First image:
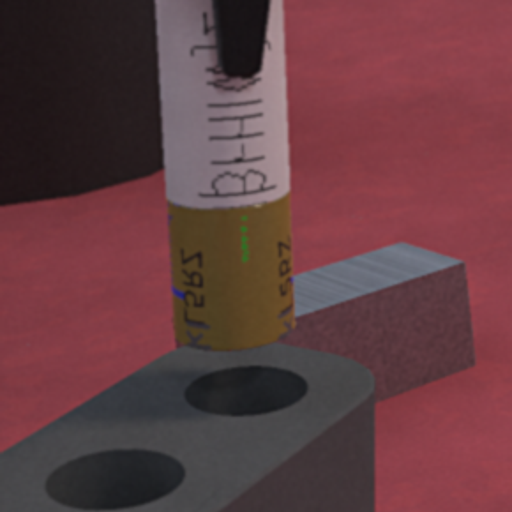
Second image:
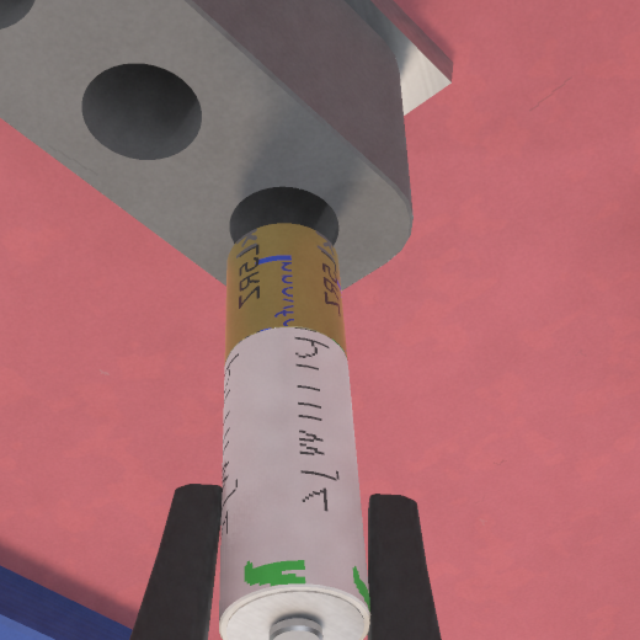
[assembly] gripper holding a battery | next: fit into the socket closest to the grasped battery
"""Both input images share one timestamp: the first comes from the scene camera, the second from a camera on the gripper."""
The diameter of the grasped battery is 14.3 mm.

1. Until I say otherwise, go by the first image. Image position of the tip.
x=235, y=331
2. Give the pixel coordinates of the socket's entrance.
x=246, y=390
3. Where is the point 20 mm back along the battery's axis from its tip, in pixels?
x=227, y=175
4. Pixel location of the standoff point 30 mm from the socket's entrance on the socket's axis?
x=243, y=161
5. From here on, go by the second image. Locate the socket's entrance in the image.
x=284, y=228
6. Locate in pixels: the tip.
x=282, y=263
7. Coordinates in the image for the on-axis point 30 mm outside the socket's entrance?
x=277, y=405
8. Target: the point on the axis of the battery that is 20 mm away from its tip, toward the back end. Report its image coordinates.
x=286, y=382
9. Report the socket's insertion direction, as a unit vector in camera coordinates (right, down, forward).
[0.00, -0.65, 0.76]
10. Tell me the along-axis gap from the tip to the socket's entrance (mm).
8.1
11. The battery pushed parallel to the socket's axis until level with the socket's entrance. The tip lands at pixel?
x=284, y=221
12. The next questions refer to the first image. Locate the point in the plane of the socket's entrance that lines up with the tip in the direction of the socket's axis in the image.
x=236, y=391
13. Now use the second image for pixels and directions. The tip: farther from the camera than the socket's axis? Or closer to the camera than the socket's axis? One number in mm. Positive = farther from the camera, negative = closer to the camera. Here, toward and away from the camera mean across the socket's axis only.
-1.3
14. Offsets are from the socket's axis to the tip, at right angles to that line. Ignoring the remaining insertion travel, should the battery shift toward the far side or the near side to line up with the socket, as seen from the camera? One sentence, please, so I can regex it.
It should shift toward the far side.
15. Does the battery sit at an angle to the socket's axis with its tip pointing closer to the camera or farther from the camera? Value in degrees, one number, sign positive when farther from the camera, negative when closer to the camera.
+1.1
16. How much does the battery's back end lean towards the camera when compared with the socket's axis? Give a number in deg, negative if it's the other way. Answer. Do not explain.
+1.1
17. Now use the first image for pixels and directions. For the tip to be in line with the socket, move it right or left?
right
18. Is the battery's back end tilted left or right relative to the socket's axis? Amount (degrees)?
1.7° left
